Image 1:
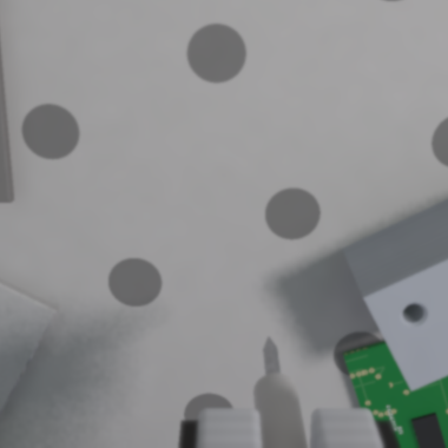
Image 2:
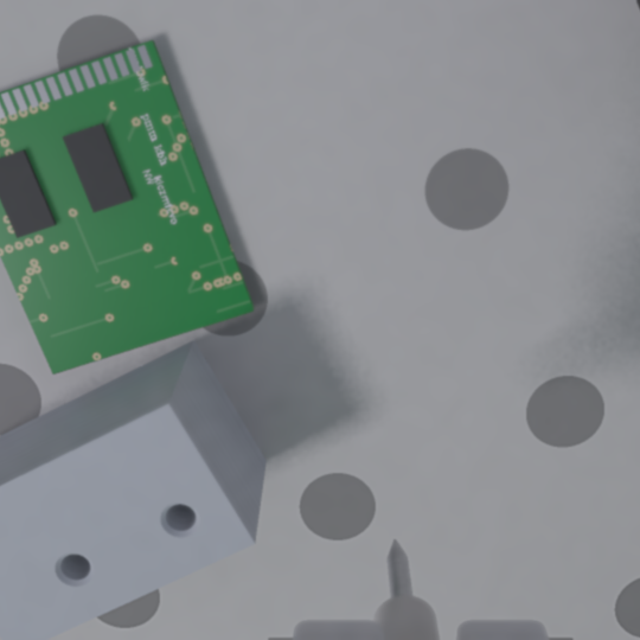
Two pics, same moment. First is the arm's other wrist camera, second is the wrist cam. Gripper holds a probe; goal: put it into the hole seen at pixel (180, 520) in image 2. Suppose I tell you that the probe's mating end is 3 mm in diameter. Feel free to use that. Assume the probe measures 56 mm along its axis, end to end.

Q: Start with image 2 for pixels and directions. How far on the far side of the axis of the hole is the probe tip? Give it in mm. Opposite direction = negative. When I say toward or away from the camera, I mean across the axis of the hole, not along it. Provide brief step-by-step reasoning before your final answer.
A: Image 2: tip at (395, 540), hole at (180, 520)
Image 1: tip at (268, 337), hole at (414, 314)
Let g be the gap along the axis, d the offset away from image 2's camera, and s the offset to the right in image 2
s ≈ 33.0 mm
In image 2 it looks -4.7 mm out along the axis: 0.57 g + 0.81 d - 0.16 s = -4.7
In image 1 it looks -8.8 mm out along the axis: 0.58 g - 0.67 d - 0.47 s = -8.8
Solving: g = 6.8 mm, d = -4.1 mm
Final answer: -4.1
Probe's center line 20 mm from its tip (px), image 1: (276, 401)
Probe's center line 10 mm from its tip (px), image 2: (400, 584)
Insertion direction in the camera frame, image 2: [0.00, -0.25, 0.97]
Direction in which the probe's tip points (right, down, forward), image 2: [0.00, -0.25, 0.97]
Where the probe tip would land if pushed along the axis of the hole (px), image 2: (391, 513)
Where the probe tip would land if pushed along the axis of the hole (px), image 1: (266, 319)

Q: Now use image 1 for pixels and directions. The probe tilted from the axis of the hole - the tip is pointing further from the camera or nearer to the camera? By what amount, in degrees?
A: 0 deg
